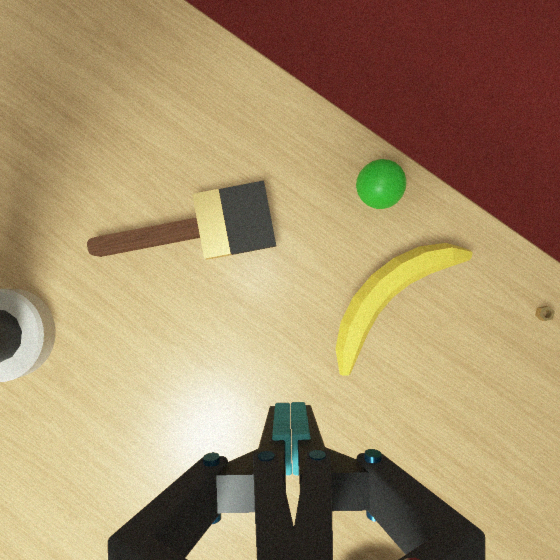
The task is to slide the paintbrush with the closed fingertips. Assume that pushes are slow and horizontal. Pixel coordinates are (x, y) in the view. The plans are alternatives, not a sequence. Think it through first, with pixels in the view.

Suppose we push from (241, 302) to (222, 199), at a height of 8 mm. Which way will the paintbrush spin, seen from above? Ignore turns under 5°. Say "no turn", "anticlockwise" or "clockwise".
Center of mass: (204, 226)
Looking along the push, its line passes 23 mm right of the center of mass.
Pushing on the right turns it counterclockwise.
Answer: anticlockwise

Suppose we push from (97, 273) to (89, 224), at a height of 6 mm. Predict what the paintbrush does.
Center of mass: (204, 226)
Looking along the push, its line passes 113 mm left of the center of mass.
Pushing on the left turns it clockwise.
Answer: It slides, and turns clockwise by about 15° (seen from above).

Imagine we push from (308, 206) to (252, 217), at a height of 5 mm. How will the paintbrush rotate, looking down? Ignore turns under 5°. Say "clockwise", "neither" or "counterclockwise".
Center of mass: (204, 226)
The line of the push goes through the center of mass.
That leaves almost no lever to turn it.
Answer: neither

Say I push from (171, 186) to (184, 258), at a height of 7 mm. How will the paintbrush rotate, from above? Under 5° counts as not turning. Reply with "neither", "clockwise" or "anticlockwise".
Center of mass: (204, 226)
Looking along the push, its line passes 24 mm right of the center of mass.
Pushing on the right turns it counterclockwise.
Answer: anticlockwise

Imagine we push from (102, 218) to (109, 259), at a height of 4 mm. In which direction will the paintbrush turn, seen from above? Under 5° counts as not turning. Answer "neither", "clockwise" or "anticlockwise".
Center of mass: (204, 226)
Looking along the push, its line passes 100 mm right of the center of mass.
Pushing on the right turns it counterclockwise.
Answer: anticlockwise

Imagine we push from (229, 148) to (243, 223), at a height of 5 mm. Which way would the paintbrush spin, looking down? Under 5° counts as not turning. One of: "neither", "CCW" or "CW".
Center of mass: (204, 226)
Looking along the push, its line passes 38 mm left of the center of mass.
Pushing on the left turns it clockwise.
Answer: CW
